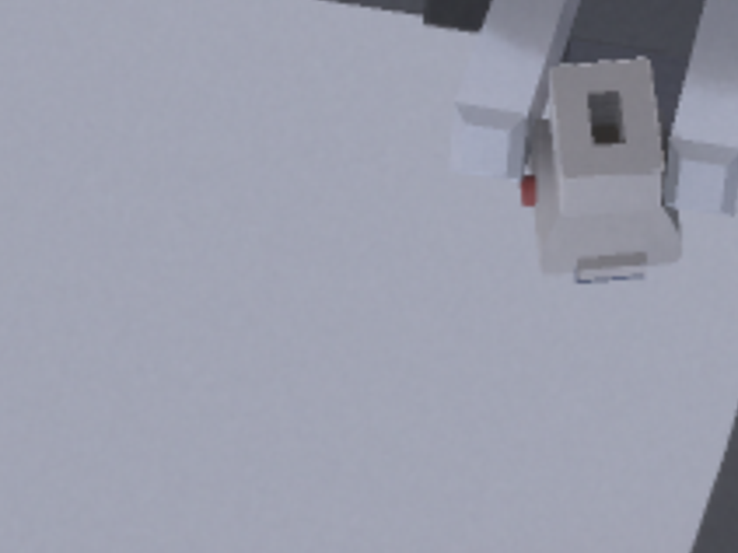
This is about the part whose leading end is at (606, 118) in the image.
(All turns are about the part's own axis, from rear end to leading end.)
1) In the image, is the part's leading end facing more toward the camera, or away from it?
Toward
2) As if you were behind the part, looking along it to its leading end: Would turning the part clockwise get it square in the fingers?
No
